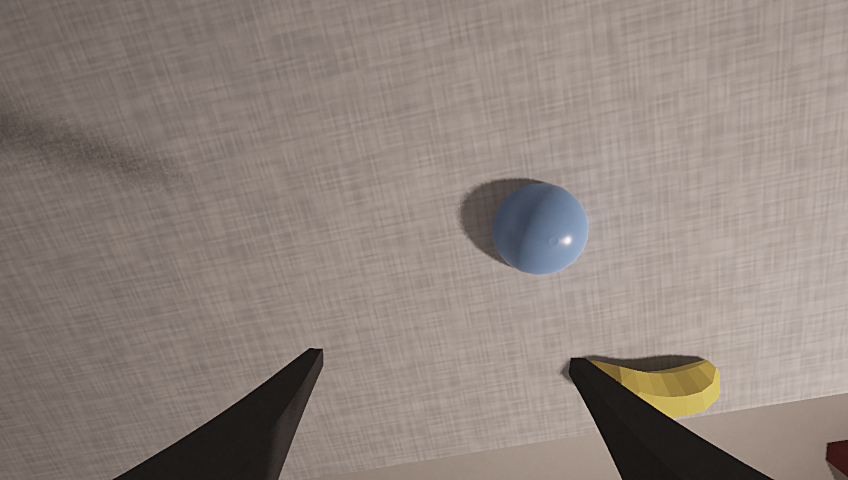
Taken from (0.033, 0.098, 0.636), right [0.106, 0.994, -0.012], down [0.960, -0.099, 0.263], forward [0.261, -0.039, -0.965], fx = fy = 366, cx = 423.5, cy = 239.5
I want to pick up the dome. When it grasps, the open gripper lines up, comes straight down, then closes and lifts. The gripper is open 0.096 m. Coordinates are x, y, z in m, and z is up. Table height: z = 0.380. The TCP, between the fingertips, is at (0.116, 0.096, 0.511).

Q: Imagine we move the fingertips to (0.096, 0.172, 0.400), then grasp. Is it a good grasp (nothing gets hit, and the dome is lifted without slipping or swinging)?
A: No.

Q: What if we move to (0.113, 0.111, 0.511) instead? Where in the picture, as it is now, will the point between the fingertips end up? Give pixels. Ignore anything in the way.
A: (483, 348)

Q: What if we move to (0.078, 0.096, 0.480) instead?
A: (435, 245)
